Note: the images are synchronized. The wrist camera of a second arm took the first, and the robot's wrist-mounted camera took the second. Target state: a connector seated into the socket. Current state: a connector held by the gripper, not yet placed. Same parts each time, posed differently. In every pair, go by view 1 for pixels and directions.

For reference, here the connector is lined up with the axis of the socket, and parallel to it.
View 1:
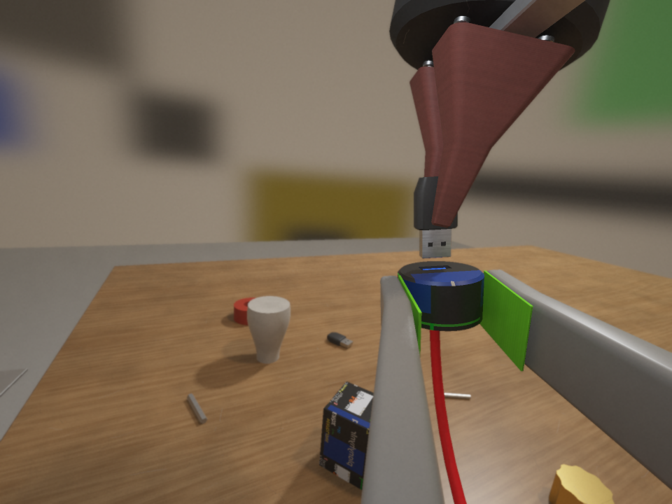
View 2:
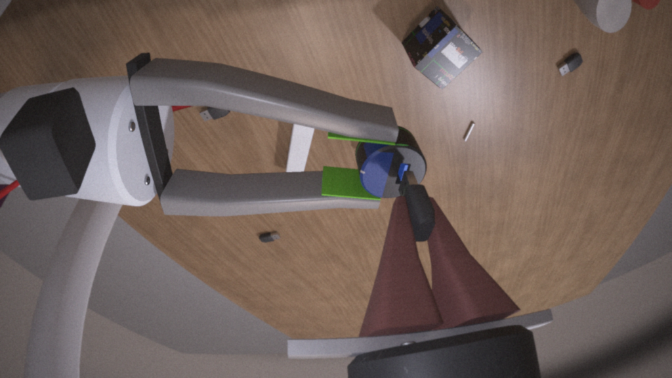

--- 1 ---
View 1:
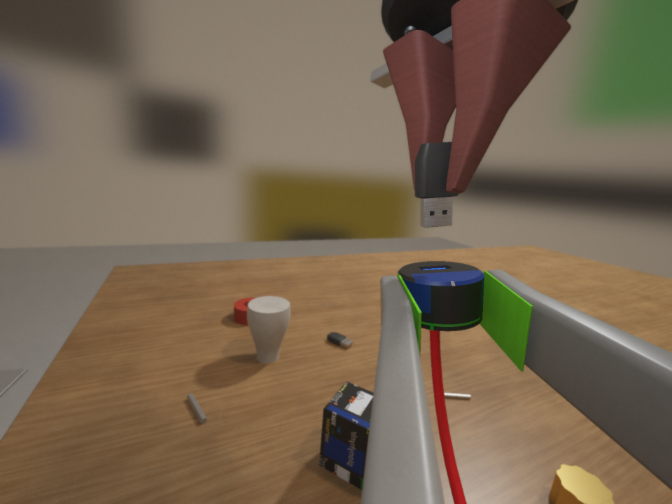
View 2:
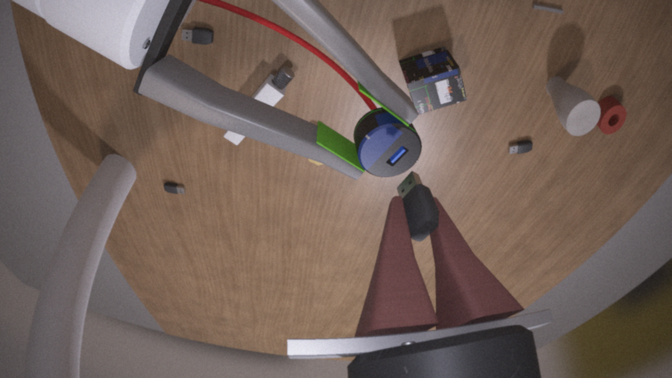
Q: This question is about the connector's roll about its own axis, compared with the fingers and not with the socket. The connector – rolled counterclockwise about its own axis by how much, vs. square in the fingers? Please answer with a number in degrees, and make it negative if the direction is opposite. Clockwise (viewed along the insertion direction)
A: -25
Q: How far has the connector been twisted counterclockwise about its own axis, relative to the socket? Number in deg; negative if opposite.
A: 5
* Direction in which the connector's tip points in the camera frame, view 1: [0.06, 0.97, 0.25]

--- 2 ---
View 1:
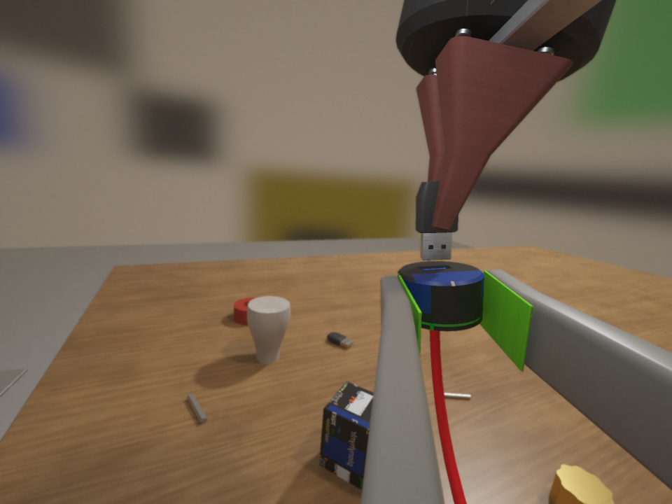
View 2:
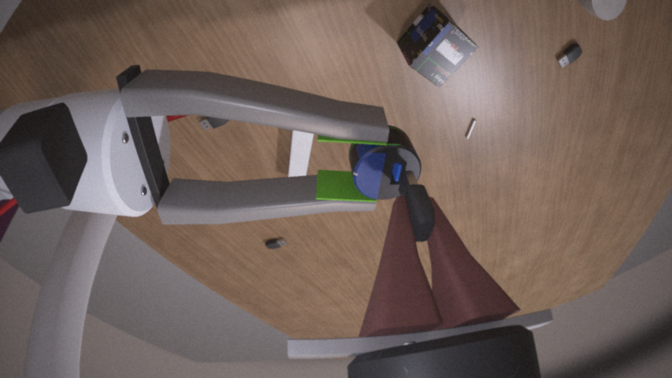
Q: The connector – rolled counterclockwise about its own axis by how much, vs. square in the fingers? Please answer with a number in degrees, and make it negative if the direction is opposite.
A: 0
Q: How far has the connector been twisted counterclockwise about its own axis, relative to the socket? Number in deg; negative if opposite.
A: -3
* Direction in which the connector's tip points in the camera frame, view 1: [0.04, 0.98, 0.21]
